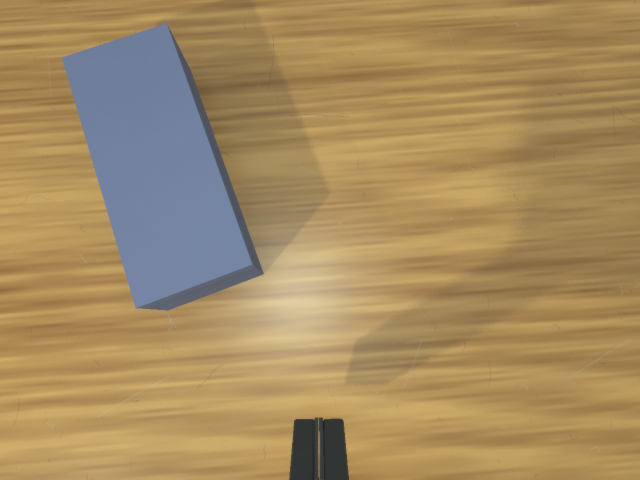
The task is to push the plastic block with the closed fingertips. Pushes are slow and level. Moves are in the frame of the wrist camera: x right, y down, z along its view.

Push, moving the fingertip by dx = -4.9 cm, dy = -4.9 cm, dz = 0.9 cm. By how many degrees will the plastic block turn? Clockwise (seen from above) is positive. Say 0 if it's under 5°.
10

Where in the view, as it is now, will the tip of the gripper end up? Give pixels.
(168, 269)

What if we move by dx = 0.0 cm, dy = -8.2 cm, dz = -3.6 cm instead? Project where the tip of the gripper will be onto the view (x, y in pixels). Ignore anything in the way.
(318, 132)

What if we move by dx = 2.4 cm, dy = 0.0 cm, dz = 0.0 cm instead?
(396, 433)
